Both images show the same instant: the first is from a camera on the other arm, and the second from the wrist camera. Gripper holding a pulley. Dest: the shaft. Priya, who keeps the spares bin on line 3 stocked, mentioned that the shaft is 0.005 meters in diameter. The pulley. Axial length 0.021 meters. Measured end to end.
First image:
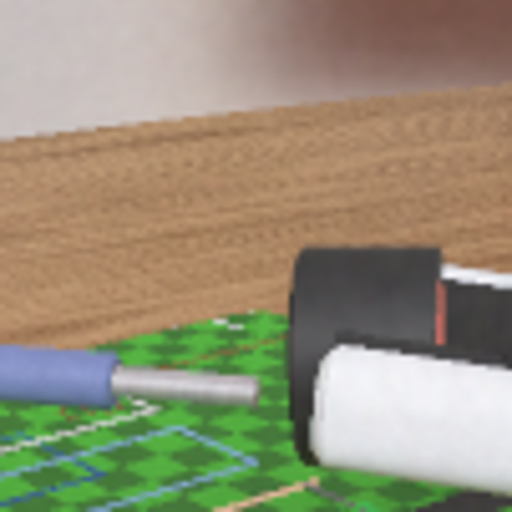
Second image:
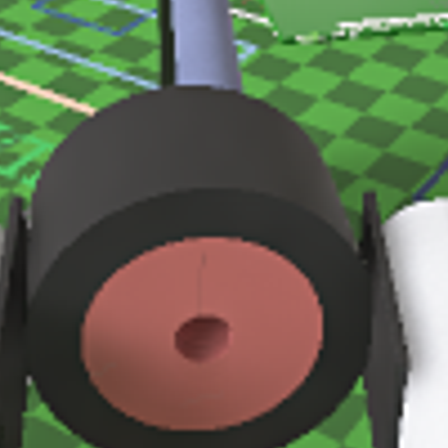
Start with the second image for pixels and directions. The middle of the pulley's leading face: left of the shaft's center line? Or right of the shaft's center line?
Left
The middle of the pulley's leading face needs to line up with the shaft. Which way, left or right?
Right
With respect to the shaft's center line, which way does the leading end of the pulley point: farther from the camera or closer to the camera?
Farther
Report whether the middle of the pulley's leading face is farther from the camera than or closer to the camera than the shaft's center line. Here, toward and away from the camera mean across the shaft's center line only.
Closer
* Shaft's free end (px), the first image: (257,393)
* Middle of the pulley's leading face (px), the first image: (301,355)
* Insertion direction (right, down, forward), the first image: [-0.98, -0.09, 0.15]
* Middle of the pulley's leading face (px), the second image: (183,219)
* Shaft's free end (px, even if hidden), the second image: (228,236)
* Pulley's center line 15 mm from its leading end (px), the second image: (197,303)
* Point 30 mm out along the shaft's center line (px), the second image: (250,425)
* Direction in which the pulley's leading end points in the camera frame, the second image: [-0.12, -0.51, 0.85]
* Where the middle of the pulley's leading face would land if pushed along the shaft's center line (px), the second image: (180,178)
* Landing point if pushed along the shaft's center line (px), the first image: (251,352)
